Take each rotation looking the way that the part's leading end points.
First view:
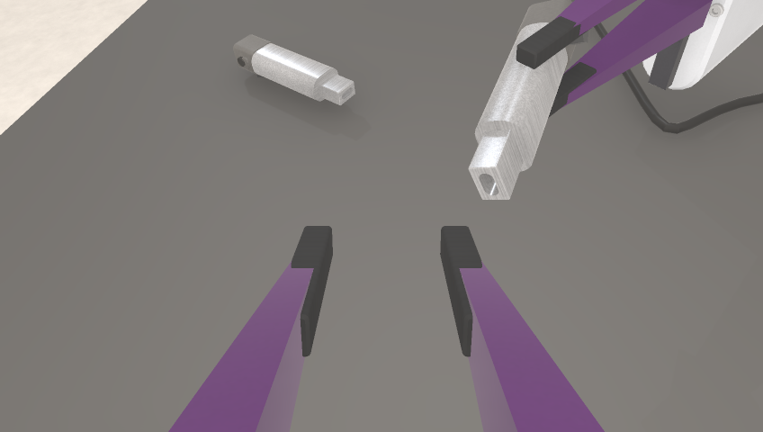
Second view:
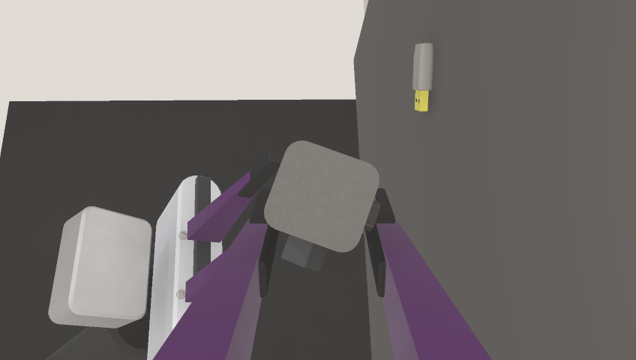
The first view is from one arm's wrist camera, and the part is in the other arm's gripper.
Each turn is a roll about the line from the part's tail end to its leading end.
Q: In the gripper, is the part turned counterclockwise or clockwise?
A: clockwise

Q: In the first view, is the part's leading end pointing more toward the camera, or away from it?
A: toward
